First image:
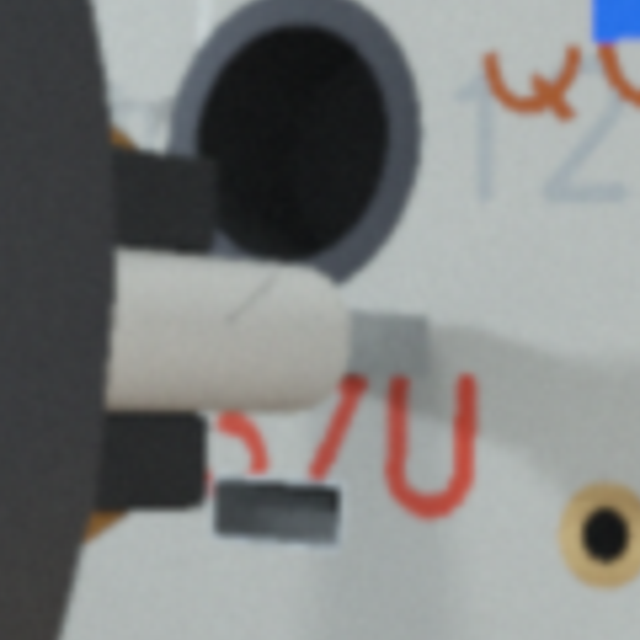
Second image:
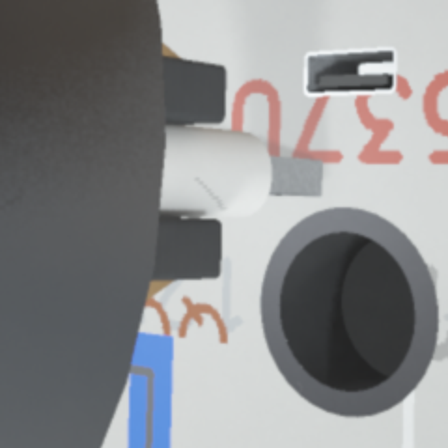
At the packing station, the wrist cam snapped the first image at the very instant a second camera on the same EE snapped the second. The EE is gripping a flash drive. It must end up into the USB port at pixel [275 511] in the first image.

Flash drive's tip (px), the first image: [363, 345]
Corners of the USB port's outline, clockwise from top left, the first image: [215, 476], [342, 485], [339, 548], [212, 536]
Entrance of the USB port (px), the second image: [349, 72]
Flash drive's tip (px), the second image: [283, 177]
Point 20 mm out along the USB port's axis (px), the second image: [249, 56]
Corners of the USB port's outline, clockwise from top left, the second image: [307, 55], [394, 49], [393, 90], [306, 93]
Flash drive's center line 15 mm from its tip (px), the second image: [207, 173]
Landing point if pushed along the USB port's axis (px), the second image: [289, 178]
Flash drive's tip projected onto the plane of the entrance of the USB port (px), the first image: [372, 346]

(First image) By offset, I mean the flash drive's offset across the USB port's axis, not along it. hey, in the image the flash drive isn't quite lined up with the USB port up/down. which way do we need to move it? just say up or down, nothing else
down

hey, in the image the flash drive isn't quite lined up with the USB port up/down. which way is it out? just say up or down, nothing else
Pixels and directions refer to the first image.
up

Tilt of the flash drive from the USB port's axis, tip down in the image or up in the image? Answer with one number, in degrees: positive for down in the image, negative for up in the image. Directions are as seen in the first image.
0

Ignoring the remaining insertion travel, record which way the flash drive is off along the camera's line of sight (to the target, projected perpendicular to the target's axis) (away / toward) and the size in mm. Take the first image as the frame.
Toward, 9 mm

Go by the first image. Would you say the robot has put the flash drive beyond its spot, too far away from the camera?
No

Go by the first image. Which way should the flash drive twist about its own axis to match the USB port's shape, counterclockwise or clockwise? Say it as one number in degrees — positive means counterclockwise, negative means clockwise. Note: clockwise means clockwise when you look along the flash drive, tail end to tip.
0
